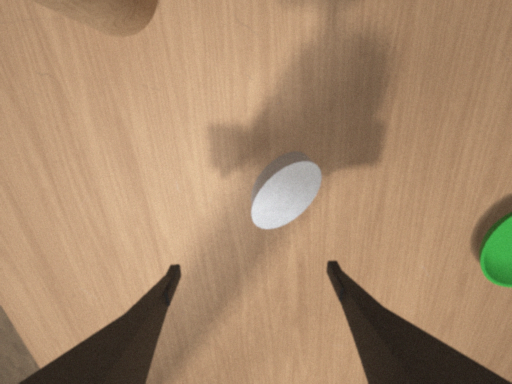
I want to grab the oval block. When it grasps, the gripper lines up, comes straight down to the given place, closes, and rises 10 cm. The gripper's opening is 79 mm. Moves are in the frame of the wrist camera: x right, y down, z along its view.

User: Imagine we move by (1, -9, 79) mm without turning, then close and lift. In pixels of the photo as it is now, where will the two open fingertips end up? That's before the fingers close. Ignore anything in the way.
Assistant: (211, 229) and (300, 227)

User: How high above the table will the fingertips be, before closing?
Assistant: 10 mm

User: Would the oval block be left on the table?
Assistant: Yes.

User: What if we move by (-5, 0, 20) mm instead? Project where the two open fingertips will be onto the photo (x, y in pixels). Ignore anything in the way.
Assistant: (183, 259) and (309, 256)

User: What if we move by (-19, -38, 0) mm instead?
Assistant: (146, 198) and (291, 195)

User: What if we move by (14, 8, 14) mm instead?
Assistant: (212, 276) and (343, 272)

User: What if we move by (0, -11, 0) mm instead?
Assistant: (181, 249) and (326, 245)

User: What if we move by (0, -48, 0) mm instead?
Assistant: (181, 180) and (326, 177)

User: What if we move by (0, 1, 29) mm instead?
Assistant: (195, 256) and (313, 254)

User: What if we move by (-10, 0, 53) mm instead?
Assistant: (190, 246) and (292, 244)
